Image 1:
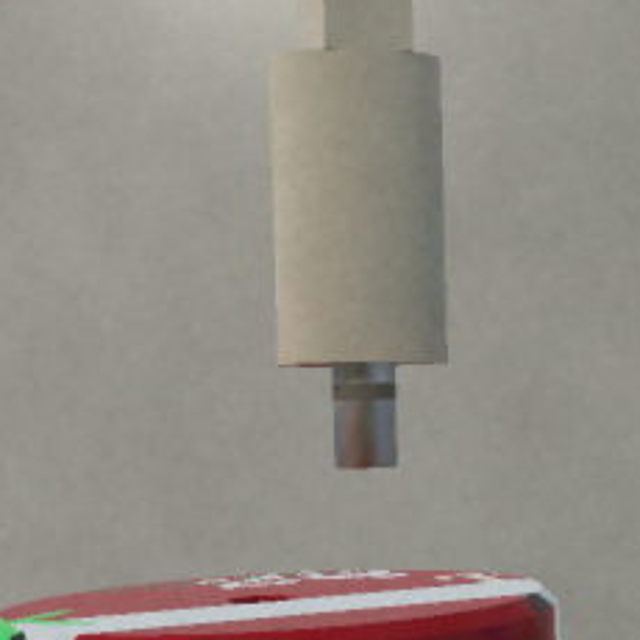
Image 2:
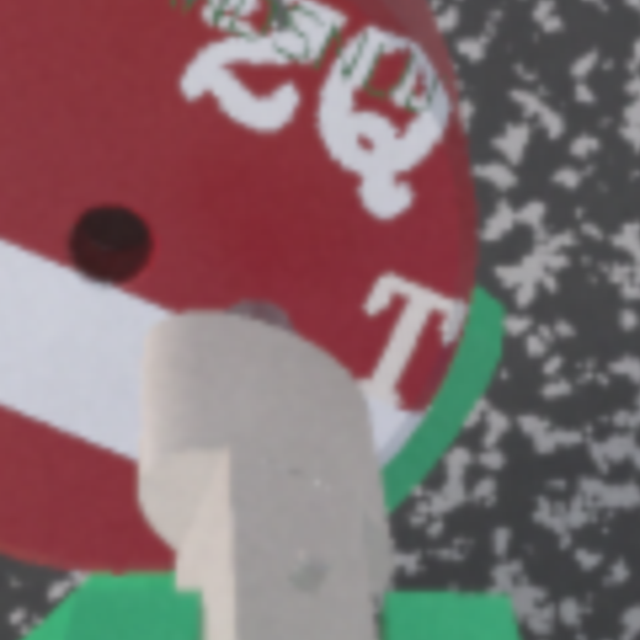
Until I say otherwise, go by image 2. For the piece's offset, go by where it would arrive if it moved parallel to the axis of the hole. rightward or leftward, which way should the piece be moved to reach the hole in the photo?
leftward
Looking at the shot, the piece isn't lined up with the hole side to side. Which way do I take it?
Left
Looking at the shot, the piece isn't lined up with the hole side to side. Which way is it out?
Right
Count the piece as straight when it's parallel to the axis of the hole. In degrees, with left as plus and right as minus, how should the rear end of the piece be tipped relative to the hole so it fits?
+2°
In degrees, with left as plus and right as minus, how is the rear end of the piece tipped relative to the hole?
-2°
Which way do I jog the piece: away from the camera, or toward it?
toward
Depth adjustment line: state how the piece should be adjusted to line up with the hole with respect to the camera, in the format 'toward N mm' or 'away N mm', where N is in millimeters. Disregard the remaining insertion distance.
toward 2 mm
